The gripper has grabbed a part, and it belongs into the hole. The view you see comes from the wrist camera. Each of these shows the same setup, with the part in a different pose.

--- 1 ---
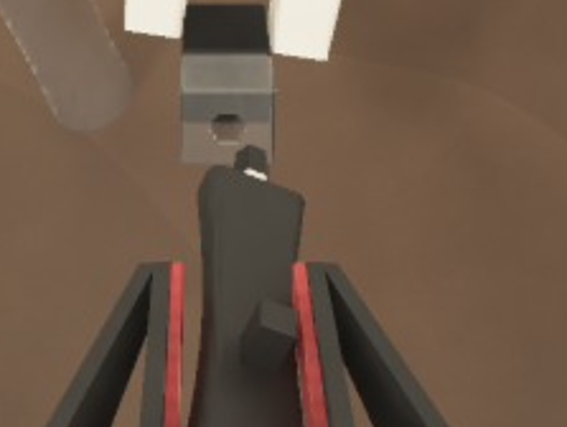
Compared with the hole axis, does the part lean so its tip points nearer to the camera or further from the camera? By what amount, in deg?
0°
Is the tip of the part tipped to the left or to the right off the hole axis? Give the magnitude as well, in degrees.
Right, 3°
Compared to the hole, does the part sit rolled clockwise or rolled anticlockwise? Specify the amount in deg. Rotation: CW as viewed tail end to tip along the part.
Clockwise, 22°

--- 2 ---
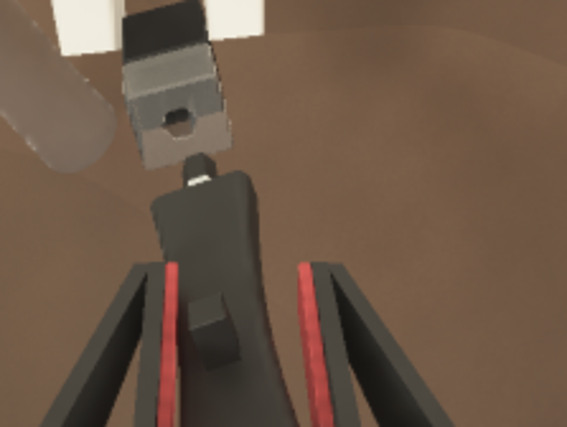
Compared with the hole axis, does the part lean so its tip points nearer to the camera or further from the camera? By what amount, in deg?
0°
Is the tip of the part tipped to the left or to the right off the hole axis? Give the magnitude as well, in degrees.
0°
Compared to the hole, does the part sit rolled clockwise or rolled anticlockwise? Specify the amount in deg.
Anticlockwise, 4°

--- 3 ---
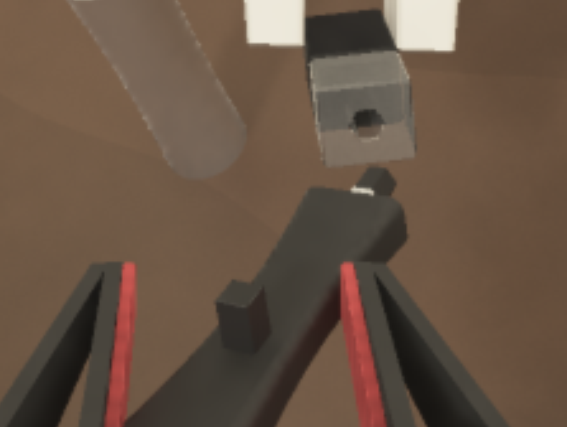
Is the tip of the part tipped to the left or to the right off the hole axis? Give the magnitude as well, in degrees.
Right, 29°
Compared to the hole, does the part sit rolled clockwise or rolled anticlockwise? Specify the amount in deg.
Anticlockwise, 2°

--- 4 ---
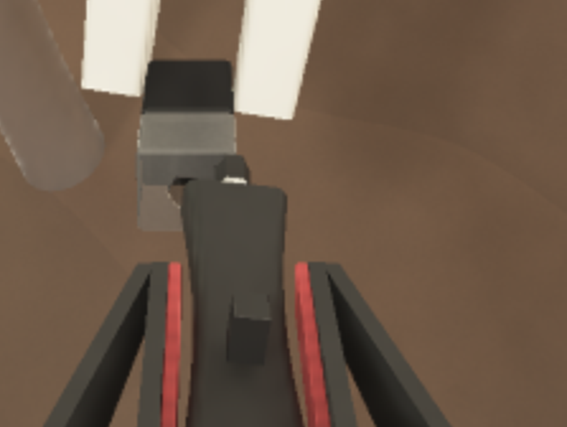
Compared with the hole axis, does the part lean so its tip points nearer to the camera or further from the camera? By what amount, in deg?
0°
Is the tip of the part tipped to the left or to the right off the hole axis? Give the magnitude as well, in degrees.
0°
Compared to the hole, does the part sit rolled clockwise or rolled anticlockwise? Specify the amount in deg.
Clockwise, 7°

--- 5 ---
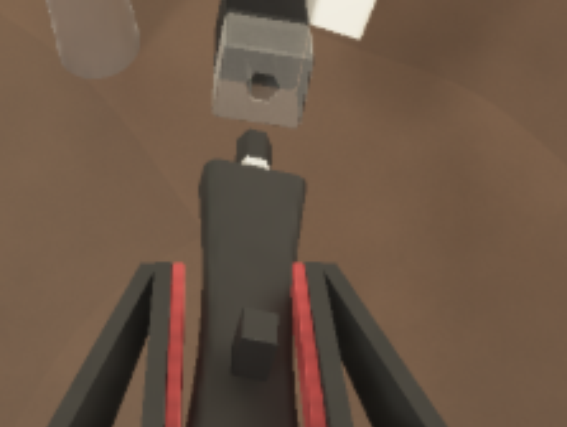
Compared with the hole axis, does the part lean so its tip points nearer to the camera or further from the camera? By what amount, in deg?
Nearer, 5°
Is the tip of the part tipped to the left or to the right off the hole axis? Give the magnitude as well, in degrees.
Right, 3°
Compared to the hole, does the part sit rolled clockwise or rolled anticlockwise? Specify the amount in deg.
Clockwise, 2°

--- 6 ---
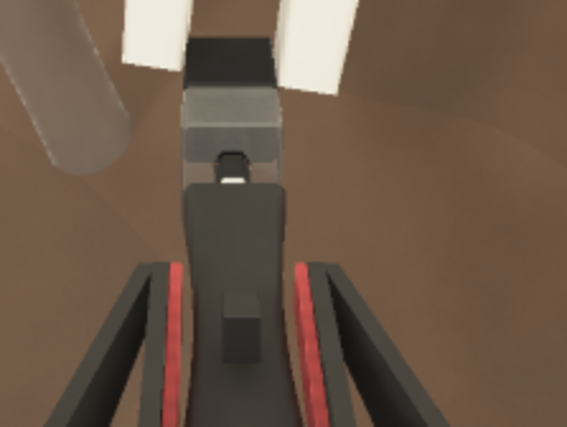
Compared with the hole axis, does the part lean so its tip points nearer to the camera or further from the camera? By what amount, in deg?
0°
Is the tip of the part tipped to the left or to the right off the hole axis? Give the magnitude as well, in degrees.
0°
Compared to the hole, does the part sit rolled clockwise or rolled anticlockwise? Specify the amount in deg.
0°

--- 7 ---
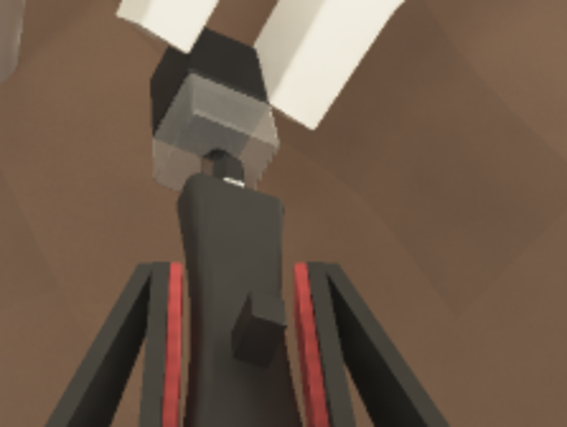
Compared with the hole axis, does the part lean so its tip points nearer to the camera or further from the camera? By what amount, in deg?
Further, 4°
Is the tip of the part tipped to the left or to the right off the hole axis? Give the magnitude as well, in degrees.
Right, 3°
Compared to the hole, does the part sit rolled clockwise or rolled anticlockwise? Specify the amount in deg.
Anticlockwise, 6°

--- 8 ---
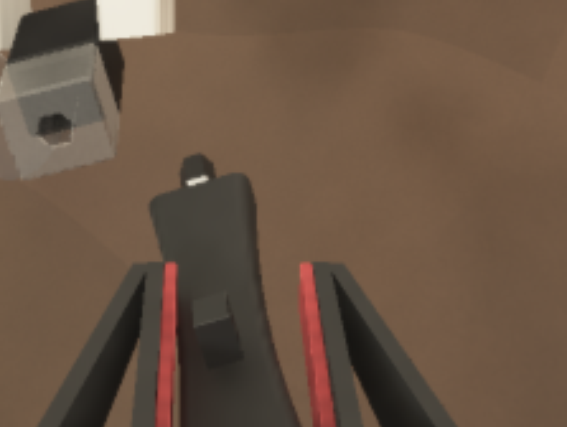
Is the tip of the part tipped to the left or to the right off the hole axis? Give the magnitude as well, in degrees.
Left, 4°
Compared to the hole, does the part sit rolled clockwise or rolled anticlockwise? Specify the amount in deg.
0°
